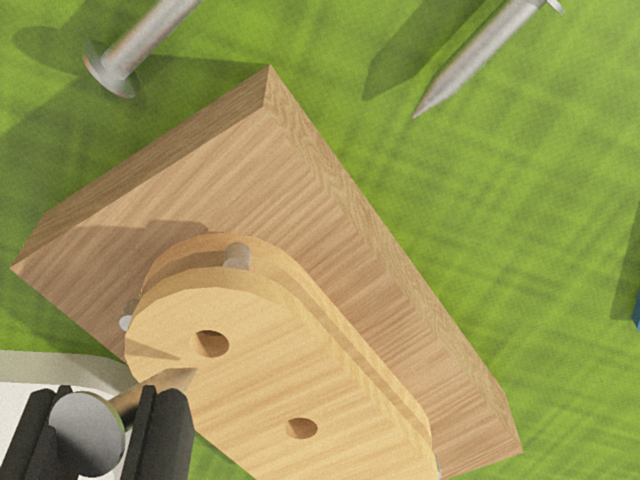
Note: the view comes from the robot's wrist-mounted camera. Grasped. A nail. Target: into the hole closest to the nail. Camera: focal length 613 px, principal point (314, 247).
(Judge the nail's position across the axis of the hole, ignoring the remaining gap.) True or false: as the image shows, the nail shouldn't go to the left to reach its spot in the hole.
True
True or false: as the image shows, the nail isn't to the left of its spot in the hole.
False
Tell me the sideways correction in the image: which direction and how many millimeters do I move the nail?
Right, 1.6 mm
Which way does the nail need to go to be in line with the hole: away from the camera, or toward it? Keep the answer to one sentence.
It needs to go toward the camera.
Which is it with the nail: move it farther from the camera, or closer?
Move it closer to the camera, 5.1 mm.
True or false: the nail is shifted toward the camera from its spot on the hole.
False
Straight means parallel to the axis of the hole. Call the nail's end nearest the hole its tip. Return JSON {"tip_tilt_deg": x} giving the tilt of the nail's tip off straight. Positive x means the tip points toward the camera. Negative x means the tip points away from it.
{"tip_tilt_deg": -24.9}
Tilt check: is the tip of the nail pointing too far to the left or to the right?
right
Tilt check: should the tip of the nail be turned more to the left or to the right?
left
